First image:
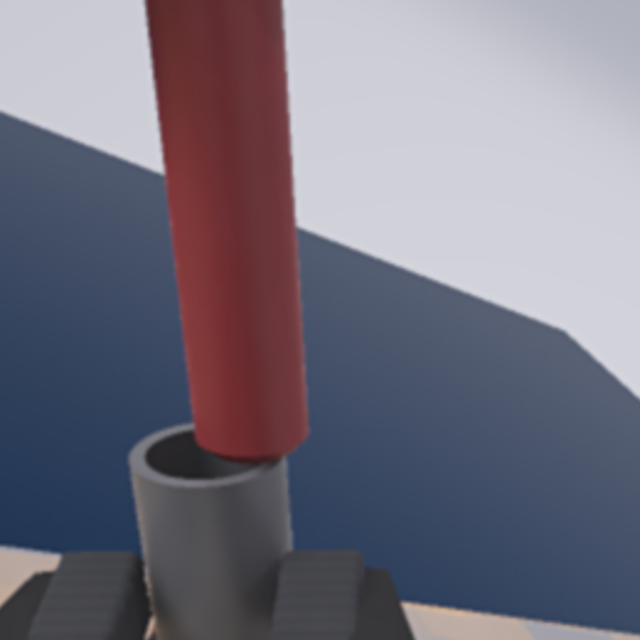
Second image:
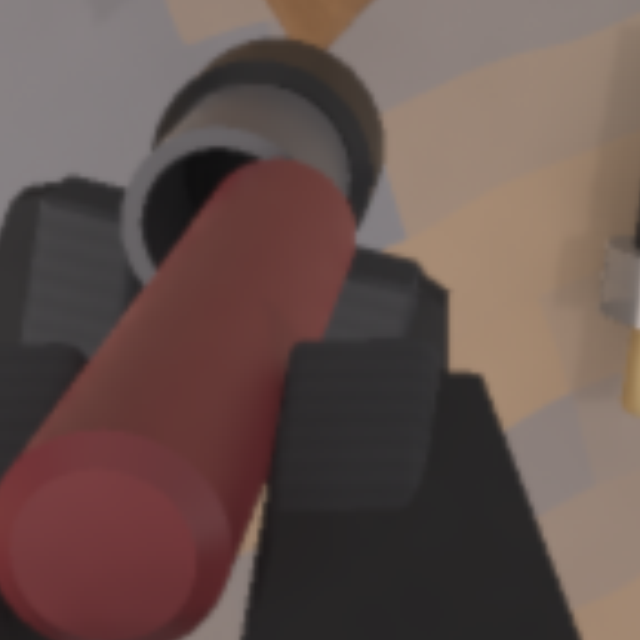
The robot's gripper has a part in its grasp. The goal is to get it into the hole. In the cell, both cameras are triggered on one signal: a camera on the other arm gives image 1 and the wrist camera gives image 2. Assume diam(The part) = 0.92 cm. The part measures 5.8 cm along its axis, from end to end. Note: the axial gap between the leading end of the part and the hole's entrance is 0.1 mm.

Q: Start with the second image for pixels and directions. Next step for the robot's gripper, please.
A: Shift the part 3.8 mm to the left. Then slide it straight in.
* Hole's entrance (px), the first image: (208, 452)
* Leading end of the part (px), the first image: (253, 446)
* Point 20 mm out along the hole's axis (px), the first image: (179, 198)
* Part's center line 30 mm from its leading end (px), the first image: (217, 39)
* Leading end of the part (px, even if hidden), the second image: (283, 228)
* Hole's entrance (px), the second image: (223, 228)
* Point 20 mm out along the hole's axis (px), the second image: (170, 307)
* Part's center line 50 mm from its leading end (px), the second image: (140, 490)
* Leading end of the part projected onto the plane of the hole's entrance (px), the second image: (283, 228)
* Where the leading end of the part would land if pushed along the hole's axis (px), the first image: (253, 447)
